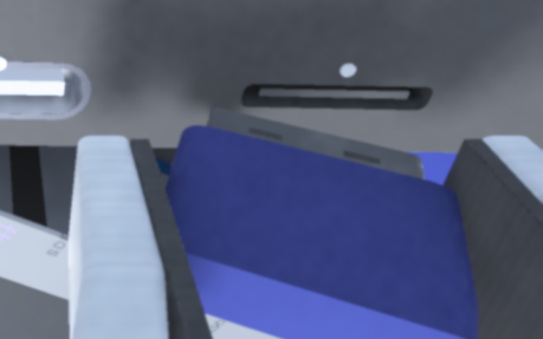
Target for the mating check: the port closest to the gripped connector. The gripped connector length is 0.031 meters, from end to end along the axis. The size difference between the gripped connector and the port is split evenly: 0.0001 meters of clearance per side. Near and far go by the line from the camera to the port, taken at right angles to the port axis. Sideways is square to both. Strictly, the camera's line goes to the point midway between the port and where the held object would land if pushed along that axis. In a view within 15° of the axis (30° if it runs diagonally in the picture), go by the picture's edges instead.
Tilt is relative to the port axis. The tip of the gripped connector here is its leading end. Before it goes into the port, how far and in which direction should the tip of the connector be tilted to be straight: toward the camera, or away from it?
15° toward the camera
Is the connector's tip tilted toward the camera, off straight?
No.
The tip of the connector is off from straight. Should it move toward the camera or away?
toward
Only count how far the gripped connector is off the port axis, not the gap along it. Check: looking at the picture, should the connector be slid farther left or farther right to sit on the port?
Farther right
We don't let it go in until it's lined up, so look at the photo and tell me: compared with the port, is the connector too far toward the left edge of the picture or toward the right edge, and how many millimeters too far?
Toward the left edge, 6 mm
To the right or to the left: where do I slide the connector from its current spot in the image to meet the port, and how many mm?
To the right, 6 mm
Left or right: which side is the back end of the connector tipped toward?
Left
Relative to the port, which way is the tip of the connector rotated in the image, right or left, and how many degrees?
Right, 18 degrees
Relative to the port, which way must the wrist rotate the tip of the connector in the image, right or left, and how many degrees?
Left, 18 degrees
